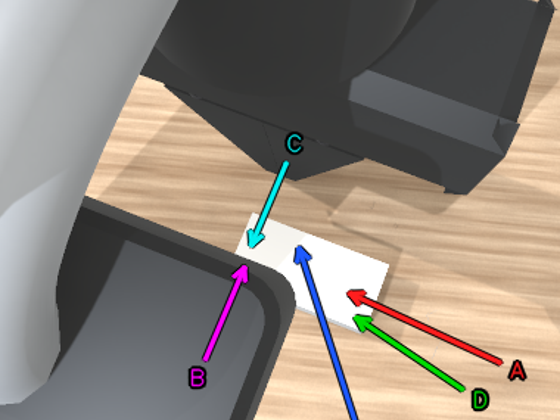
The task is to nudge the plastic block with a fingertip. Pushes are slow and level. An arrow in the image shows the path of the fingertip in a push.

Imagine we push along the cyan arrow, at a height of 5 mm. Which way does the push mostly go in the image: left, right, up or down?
down

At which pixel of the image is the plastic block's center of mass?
(307, 273)

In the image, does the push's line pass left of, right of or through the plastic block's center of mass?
Left of it

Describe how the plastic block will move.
It slides, and turns counterclockwise by about 25° (seen from above).
